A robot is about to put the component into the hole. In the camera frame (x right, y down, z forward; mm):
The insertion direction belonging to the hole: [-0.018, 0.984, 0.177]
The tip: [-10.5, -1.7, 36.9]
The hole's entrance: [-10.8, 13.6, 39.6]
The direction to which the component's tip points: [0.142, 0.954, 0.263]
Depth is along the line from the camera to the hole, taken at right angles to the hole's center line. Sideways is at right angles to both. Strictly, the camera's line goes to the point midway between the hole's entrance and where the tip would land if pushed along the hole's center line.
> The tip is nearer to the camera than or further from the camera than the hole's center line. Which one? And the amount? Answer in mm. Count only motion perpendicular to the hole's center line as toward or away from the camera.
further, 0.1 mm

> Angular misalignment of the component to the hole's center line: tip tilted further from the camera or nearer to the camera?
further

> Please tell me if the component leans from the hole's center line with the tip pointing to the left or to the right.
right
